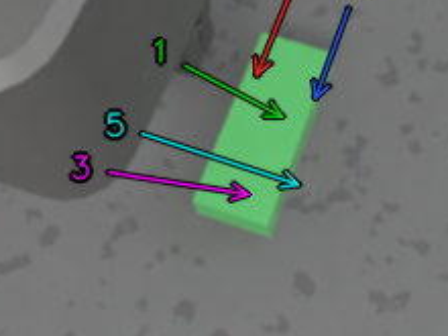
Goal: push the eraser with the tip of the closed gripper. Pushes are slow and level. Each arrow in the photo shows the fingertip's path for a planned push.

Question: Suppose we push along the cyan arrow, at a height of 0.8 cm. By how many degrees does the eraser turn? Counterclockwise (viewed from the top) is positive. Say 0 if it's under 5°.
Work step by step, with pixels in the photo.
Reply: The push goes from (141, 133) to (298, 184).
In the photo, it goes mostly right.
The center of mass is at (266, 131).
The push's line passes below the center of mass.
Pushing right, below the center of mass, turns it counterclockwise.
Answer: 51
